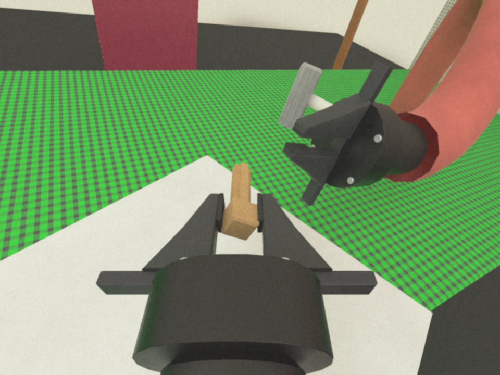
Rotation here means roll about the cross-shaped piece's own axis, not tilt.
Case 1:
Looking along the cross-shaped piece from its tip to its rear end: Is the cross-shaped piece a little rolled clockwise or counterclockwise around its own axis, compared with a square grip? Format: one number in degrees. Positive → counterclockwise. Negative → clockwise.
27
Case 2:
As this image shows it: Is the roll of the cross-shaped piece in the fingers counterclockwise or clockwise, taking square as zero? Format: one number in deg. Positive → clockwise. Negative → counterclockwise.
27
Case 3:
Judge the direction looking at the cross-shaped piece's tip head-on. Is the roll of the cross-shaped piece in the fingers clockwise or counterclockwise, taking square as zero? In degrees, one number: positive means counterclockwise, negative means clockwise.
27
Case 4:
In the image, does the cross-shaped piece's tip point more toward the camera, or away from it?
Away
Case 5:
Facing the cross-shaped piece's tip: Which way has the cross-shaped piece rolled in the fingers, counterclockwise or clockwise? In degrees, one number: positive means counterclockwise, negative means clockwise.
27
